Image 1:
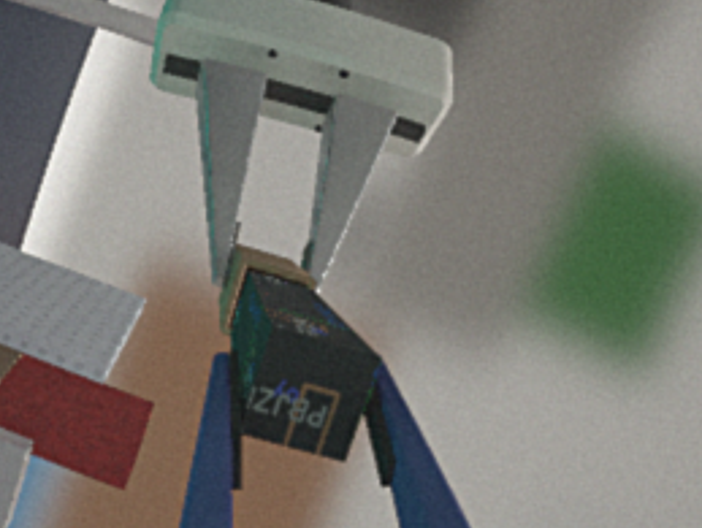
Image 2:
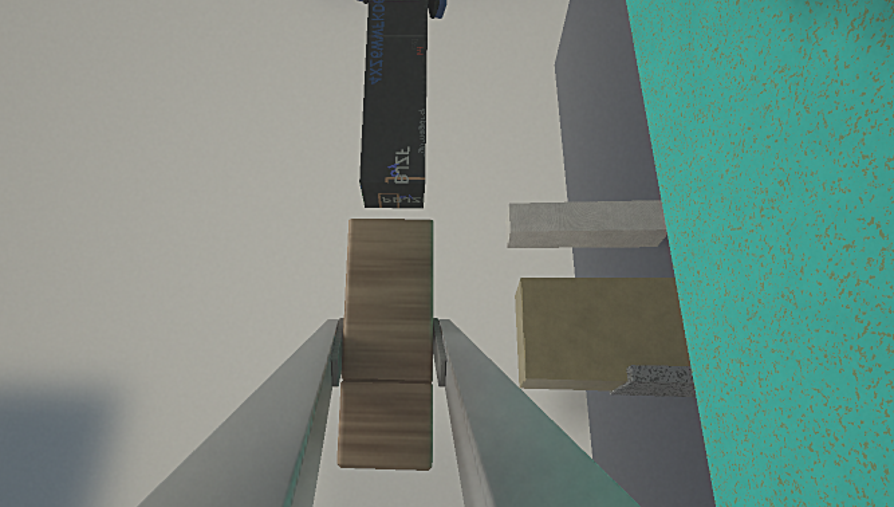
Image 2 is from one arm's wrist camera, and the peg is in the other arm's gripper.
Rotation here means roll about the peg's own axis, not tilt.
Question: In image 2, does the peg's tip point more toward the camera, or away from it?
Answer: toward
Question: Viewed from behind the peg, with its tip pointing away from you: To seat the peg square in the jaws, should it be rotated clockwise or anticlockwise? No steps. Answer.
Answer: anticlockwise
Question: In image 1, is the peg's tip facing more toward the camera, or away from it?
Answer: away
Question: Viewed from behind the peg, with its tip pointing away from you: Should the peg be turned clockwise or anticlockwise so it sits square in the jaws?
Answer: anticlockwise
